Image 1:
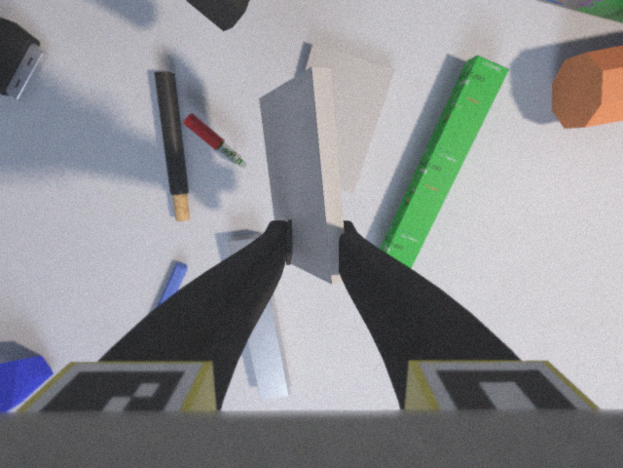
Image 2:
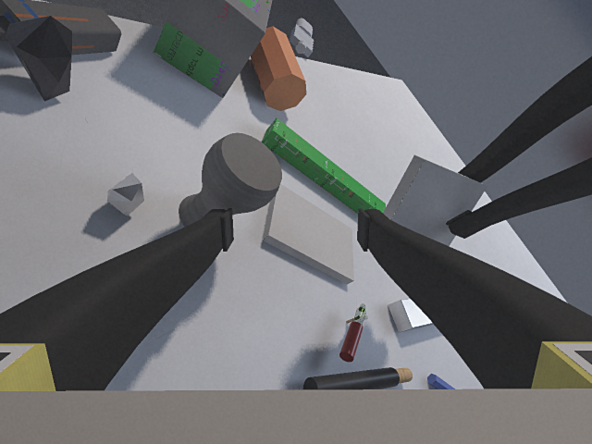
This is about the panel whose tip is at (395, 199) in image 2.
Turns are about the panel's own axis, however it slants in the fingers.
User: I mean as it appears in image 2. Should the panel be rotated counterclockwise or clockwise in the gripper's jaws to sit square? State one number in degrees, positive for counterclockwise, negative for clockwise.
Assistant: -29
